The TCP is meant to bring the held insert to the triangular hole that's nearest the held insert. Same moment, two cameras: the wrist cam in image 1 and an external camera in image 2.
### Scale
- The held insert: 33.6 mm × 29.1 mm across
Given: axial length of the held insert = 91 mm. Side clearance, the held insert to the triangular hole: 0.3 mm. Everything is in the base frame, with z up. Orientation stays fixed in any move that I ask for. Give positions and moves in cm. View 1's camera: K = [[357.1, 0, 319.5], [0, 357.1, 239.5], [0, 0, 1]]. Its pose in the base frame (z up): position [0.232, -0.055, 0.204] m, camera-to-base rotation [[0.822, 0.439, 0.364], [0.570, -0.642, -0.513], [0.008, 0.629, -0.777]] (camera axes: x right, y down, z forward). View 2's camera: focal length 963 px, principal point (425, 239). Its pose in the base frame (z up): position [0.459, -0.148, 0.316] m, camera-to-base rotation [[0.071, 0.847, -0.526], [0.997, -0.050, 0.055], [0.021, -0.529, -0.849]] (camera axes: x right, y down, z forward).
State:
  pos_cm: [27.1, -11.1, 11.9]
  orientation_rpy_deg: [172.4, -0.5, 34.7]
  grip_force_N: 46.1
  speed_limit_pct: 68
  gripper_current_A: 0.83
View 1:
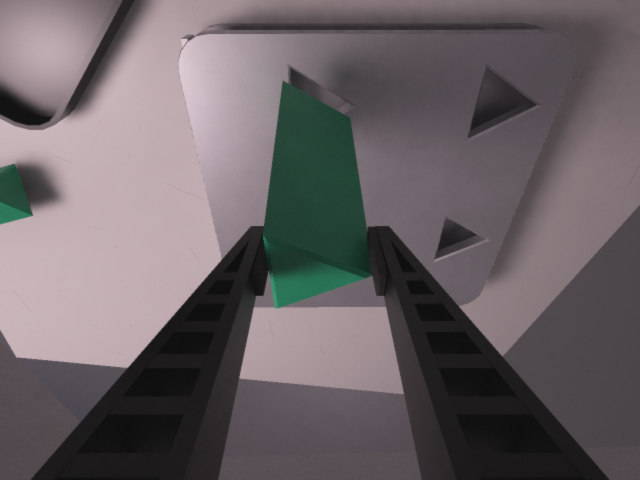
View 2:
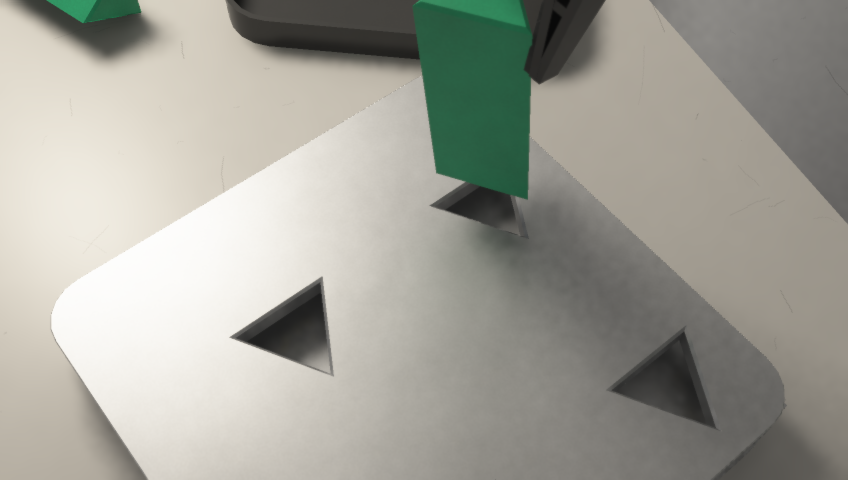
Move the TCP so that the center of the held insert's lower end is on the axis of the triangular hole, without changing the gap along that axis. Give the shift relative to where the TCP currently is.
[0.2, 0.0, 0.0]

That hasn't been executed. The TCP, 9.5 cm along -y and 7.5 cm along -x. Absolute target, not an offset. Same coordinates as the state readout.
[19.6, -20.6, 11.9]
